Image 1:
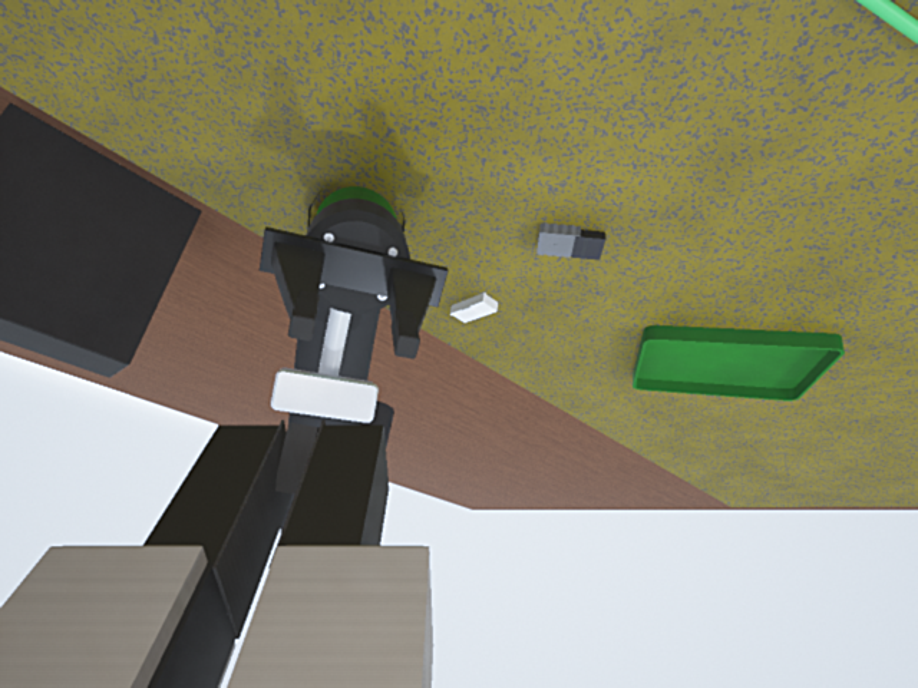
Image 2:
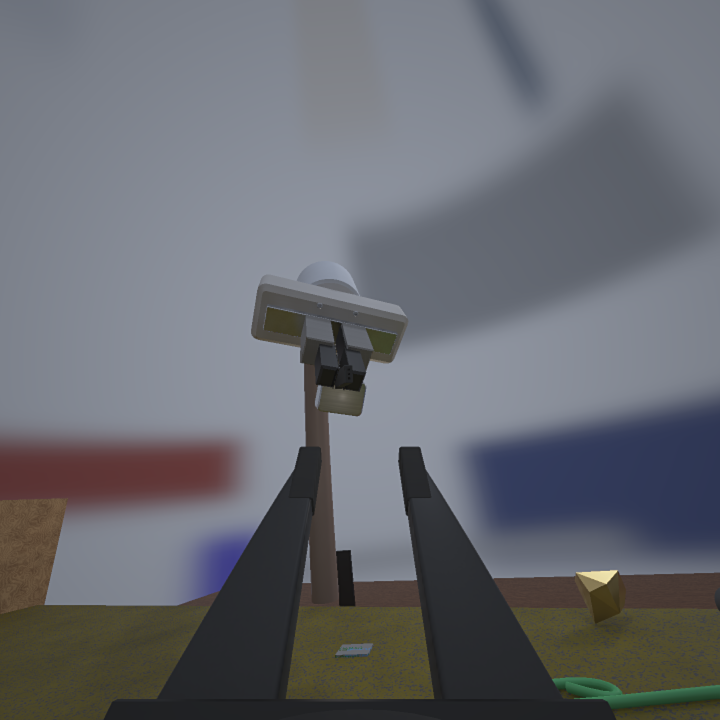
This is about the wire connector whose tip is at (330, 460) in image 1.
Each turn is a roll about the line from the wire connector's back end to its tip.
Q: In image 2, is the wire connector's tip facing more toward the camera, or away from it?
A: toward
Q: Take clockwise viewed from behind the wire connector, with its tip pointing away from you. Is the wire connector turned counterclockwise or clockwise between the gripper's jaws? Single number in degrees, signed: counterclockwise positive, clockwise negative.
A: -9
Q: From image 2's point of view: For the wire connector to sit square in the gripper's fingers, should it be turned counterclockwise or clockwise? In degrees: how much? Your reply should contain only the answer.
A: clockwise, 9°
